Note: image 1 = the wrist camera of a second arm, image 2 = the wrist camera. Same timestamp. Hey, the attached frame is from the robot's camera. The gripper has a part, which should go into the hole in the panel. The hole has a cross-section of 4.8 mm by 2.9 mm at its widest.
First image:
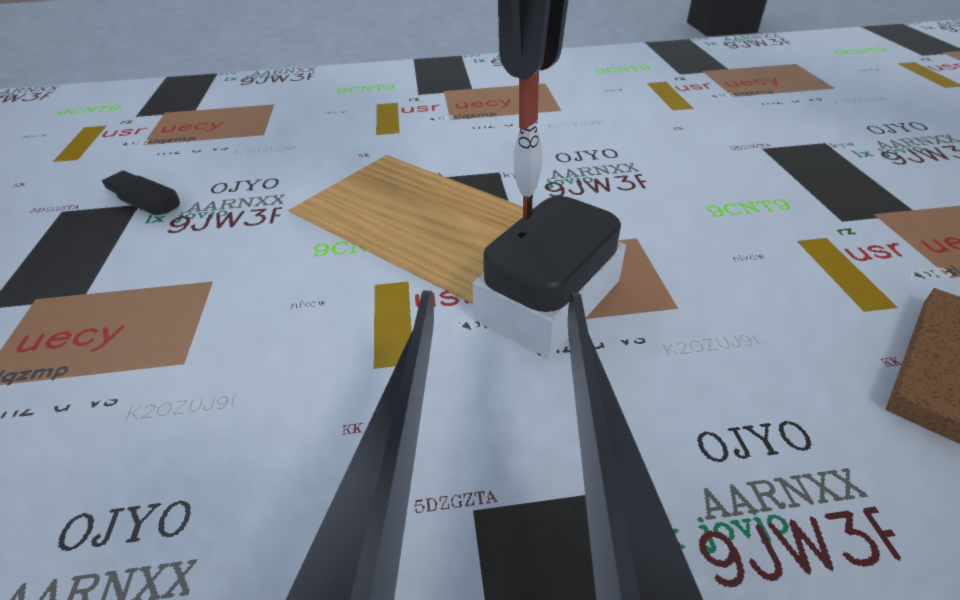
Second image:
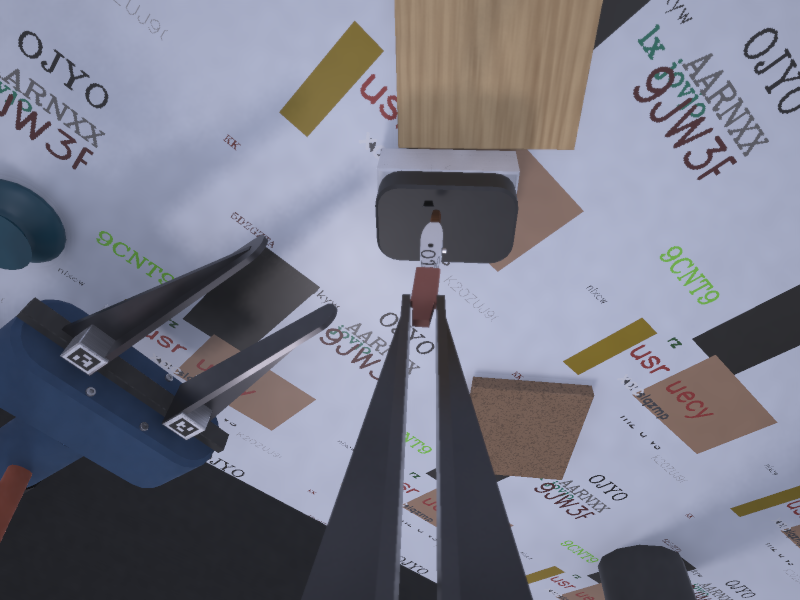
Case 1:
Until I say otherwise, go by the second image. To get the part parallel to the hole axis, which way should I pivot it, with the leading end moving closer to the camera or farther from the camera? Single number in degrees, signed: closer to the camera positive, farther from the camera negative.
-0.1

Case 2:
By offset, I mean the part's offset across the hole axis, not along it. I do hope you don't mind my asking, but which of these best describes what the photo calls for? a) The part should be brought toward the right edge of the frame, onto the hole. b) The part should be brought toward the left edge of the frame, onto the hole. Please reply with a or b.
b

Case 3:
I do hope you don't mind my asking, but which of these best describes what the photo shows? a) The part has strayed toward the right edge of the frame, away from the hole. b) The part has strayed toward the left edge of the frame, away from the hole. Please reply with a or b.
a

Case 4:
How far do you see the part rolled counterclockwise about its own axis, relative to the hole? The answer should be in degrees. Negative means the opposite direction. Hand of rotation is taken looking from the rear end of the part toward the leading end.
0.0

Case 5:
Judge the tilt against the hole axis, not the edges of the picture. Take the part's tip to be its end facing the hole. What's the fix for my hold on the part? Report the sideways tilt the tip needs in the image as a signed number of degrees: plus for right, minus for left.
-2.4°

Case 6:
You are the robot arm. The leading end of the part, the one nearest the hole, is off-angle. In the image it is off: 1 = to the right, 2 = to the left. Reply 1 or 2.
1
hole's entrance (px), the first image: (521, 234)
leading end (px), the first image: (527, 218)
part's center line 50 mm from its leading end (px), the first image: (528, 112)
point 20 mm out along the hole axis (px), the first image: (523, 195)
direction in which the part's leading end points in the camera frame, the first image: [0.05, 0.72, 0.69]
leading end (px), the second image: (436, 211)
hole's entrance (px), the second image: (428, 203)
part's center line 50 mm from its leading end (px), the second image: (427, 278)
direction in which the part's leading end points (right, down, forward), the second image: [0.12, -0.63, 0.77]
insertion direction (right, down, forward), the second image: [0.08, -0.63, 0.77]
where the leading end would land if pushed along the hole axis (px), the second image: (436, 203)
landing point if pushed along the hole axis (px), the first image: (526, 230)

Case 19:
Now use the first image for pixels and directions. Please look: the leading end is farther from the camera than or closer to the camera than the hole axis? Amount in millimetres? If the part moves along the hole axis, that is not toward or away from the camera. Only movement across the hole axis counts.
farther, 3.2 mm

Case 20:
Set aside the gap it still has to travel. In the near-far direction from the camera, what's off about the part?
It's too far from the camera.
